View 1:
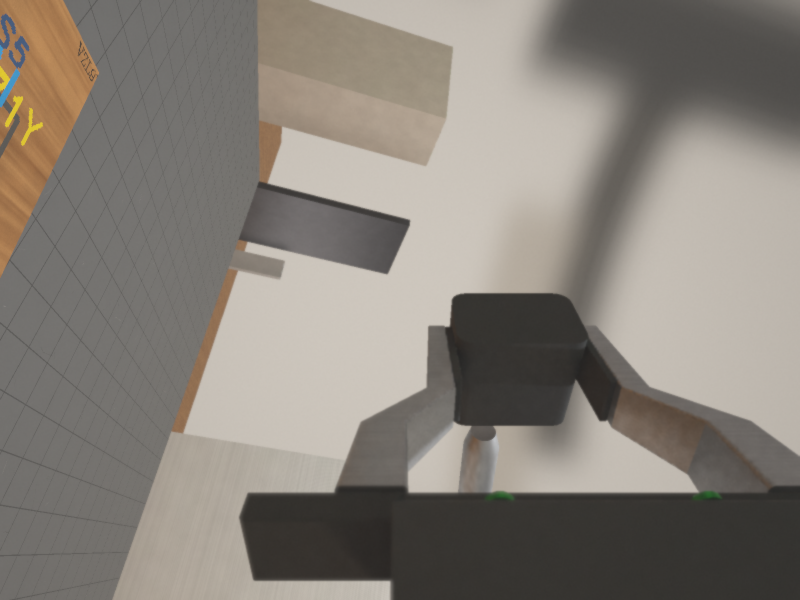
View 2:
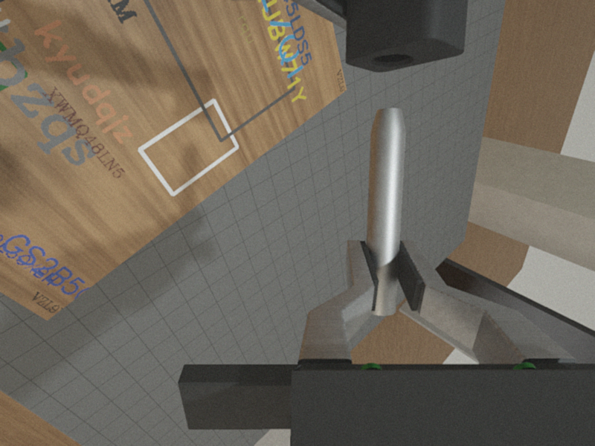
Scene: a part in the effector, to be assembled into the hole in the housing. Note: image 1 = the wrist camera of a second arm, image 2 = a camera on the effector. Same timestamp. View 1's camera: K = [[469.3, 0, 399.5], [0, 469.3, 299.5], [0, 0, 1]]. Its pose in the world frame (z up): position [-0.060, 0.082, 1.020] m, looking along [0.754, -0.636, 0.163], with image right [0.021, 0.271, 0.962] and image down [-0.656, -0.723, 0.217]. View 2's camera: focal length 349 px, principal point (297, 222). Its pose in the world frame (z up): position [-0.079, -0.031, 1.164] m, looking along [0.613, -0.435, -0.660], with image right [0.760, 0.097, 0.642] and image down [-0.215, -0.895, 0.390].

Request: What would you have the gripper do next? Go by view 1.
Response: It's lined up and straight, so push it straight in.
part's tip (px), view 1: (483, 431)
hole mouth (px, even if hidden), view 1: (488, 396)
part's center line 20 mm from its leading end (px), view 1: (478, 467)
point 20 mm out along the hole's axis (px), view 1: (482, 437)
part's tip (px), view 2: (389, 110)
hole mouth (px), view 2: (391, 61)
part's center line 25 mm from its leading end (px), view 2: (385, 178)
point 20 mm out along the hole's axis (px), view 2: (388, 118)
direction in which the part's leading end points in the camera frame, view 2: [0.01, -0.99, -0.16]
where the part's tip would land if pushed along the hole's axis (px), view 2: (391, 61)
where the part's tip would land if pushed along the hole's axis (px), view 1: (488, 396)
